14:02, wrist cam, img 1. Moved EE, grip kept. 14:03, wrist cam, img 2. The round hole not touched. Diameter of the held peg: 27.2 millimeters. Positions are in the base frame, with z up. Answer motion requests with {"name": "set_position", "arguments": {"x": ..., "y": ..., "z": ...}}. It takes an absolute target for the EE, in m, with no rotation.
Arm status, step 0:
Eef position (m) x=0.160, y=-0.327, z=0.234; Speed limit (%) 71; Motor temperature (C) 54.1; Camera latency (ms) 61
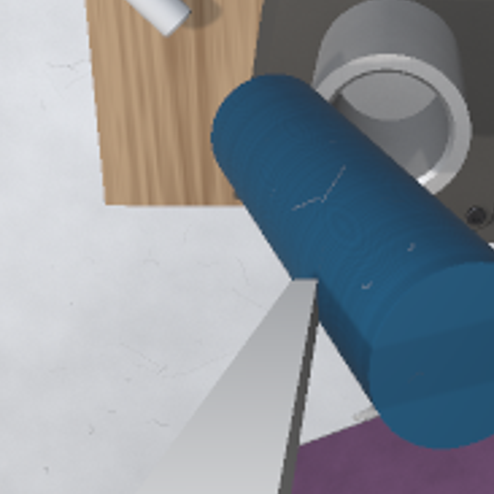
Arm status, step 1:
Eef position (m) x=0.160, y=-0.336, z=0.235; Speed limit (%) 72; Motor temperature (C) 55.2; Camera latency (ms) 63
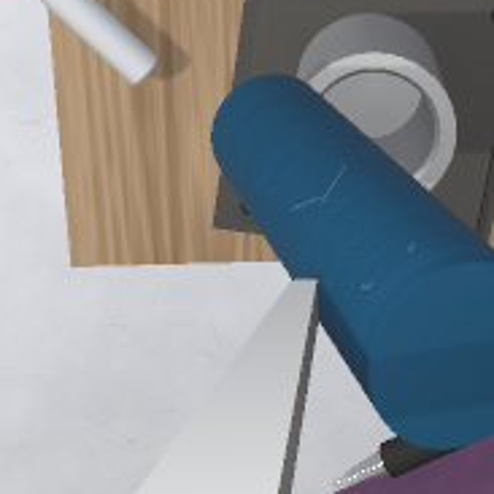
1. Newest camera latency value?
63 ms
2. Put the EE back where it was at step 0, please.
{"name": "set_position", "arguments": {"x": 0.160, "y": -0.327, "z": 0.234}}
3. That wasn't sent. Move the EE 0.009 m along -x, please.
{"name": "set_position", "arguments": {"x": 0.151, "y": -0.336, "z": 0.235}}
